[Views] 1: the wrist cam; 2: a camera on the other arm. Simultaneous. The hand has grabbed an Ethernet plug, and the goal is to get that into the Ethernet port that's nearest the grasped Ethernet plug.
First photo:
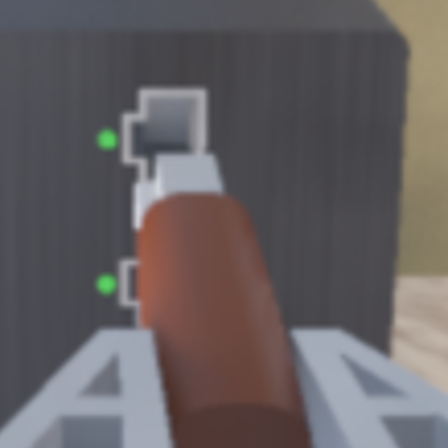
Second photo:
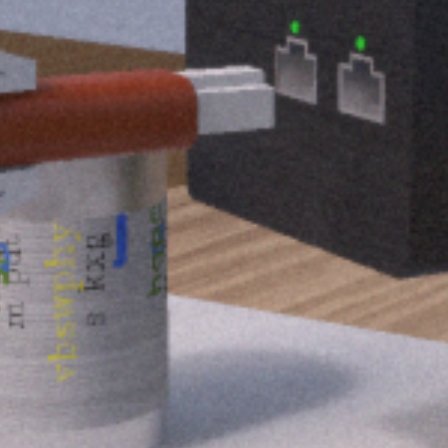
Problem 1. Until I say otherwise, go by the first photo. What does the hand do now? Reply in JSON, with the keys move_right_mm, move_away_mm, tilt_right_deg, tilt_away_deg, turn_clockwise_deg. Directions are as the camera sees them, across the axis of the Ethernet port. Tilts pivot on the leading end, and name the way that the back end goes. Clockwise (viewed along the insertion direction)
{"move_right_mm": 0.0, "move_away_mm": 0.0, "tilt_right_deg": 0, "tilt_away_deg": 0, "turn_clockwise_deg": 0}
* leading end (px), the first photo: (183, 201)
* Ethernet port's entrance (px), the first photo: (172, 139)
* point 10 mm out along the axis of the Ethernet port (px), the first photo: (177, 166)
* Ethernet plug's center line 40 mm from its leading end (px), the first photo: (216, 378)
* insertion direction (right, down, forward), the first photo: [0.00, -0.25, 0.97]
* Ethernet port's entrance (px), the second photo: (361, 92)
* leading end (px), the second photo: (256, 101)
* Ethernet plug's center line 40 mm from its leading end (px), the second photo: (32, 121)
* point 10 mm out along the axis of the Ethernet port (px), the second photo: (312, 96)
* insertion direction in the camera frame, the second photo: [0.77, -0.16, 0.61]
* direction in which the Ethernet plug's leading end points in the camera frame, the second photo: [0.77, -0.16, 0.61]
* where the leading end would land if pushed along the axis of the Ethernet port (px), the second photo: (361, 92)
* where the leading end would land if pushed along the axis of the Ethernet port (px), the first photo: (172, 139)
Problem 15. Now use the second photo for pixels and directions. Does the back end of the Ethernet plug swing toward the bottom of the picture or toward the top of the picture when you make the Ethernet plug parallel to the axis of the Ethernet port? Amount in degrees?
up, 0.1°
